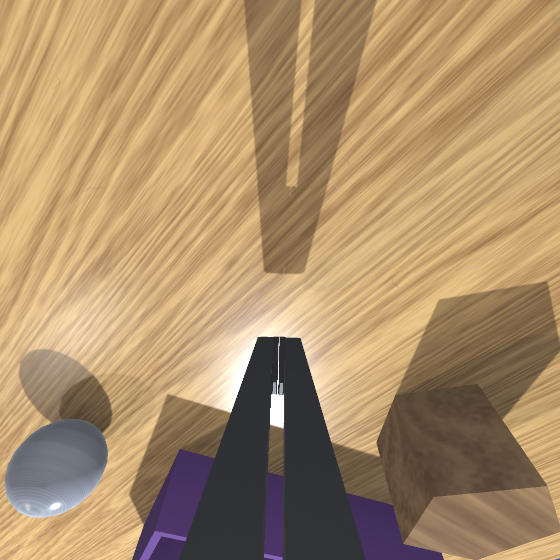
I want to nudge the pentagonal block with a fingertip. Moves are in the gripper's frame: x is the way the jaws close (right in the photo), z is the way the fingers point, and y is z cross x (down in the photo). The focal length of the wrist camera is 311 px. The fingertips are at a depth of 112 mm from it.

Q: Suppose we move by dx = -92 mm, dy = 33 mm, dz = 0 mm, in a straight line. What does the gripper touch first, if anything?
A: Nothing

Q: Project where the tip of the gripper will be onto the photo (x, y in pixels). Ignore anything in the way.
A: (54, 397)

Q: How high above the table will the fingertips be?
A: 17 mm

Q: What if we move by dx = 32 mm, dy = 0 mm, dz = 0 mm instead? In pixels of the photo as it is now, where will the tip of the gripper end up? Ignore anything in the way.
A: (368, 344)

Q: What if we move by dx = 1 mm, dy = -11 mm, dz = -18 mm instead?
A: (281, 355)

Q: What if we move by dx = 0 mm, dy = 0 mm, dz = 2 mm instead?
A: (279, 338)
